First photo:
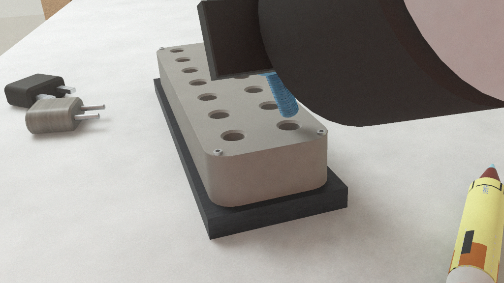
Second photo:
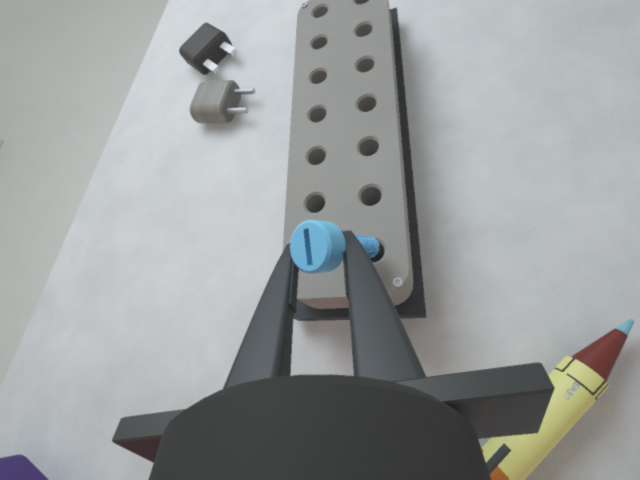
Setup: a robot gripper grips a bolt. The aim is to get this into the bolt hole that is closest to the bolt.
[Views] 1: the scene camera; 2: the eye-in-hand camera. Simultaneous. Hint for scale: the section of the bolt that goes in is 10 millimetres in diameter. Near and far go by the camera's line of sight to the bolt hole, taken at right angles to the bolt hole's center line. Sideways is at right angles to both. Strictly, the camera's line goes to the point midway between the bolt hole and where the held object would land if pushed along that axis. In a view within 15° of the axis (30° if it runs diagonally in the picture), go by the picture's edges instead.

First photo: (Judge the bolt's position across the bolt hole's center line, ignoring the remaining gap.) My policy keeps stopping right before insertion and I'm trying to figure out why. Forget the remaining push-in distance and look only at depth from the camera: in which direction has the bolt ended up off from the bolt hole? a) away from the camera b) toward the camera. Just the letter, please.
b
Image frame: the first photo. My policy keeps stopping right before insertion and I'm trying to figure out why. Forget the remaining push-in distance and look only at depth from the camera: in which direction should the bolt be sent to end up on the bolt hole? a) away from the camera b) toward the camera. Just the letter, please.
a
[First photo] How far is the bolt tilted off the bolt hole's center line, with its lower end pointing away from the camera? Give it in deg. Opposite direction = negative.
23
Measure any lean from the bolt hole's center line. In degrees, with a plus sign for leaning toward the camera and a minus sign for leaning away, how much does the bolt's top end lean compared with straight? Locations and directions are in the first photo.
+23°
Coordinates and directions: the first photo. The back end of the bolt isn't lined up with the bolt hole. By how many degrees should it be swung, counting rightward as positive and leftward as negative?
+13°
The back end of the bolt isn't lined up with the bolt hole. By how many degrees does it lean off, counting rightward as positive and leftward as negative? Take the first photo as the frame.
-13°
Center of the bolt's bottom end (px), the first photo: (289, 110)
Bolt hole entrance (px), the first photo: (289, 125)
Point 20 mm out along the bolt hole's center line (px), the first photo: (288, 88)
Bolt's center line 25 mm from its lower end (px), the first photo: (276, 75)
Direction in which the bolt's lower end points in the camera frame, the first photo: [0.31, 0.62, 0.72]
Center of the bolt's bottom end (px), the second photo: (369, 246)
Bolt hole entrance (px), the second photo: (372, 250)
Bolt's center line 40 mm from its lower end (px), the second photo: (314, 246)
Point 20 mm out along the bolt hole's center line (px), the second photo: (364, 235)
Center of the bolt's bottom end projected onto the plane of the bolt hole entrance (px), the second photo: (373, 252)
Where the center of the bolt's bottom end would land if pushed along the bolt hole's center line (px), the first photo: (290, 125)
